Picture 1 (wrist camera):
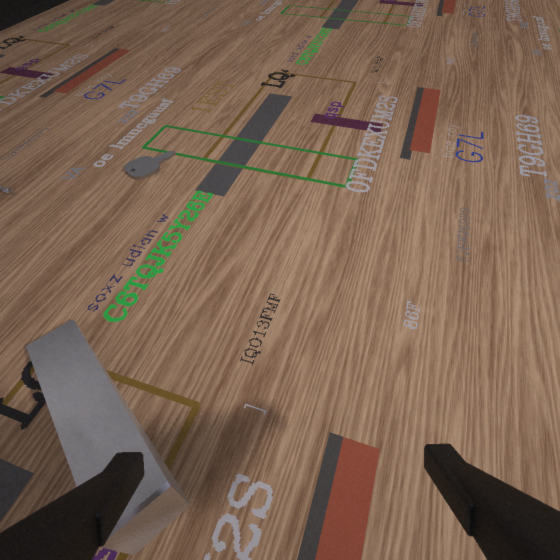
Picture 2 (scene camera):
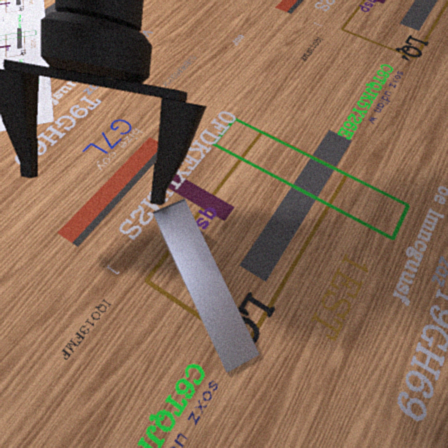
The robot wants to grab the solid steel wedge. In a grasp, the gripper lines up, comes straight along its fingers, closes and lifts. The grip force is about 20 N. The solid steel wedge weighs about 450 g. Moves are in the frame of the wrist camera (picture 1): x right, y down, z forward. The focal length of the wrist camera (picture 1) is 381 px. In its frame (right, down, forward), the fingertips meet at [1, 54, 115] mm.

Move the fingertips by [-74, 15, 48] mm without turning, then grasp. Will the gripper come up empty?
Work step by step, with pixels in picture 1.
Open fingertips: [11, 445] and [208, 439]
Their height above the table: 9 mm
Way in: clear.
The fingers overlap it by 39 mm from their tips.
Width at the pads: 48 mm
Once gripped, the pads press on it head-on.
Weight: about 450 g
Center of mass: [105, 435]
The pads can hold that.
Answer: No

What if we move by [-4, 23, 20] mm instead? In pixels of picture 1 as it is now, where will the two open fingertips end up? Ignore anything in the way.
[152, 501] and [389, 495]

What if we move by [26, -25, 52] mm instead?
[246, 350] and [438, 345]

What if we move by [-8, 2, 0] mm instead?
[116, 469] and [395, 462]

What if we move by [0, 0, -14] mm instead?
[125, 489] and [443, 480]

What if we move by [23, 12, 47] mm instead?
[237, 439] and [435, 434]
